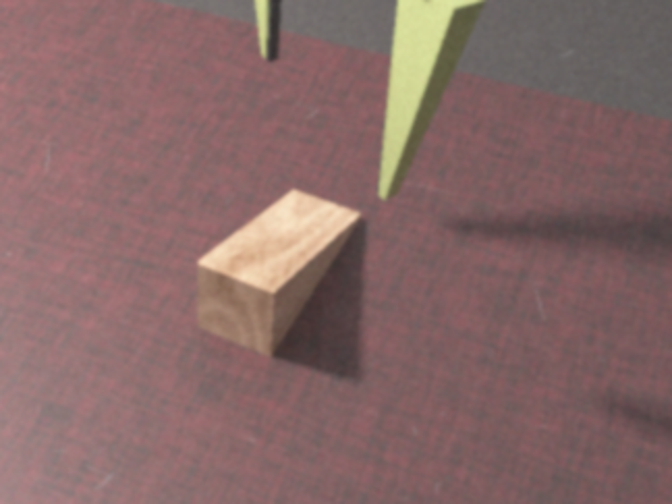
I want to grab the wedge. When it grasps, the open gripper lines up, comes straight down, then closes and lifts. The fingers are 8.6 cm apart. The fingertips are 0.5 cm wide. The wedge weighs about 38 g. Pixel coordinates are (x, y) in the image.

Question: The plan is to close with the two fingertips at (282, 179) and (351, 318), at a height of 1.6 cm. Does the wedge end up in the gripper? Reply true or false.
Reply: false
